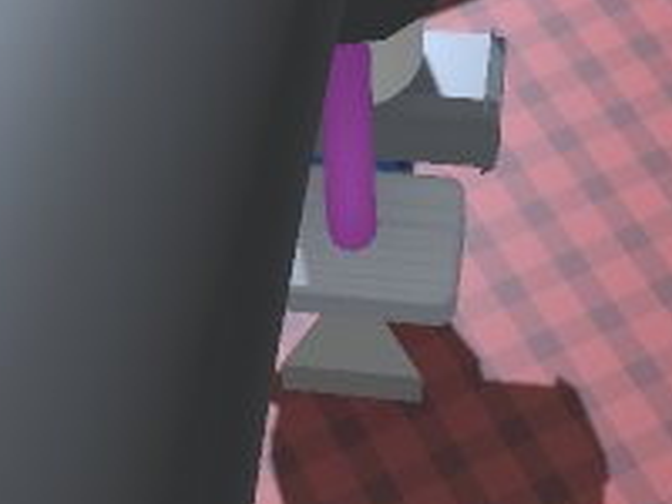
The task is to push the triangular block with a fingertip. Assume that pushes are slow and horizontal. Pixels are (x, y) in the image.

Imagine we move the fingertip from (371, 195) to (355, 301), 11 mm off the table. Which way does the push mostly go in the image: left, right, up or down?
down

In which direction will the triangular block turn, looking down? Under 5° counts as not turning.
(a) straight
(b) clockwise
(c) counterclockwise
a
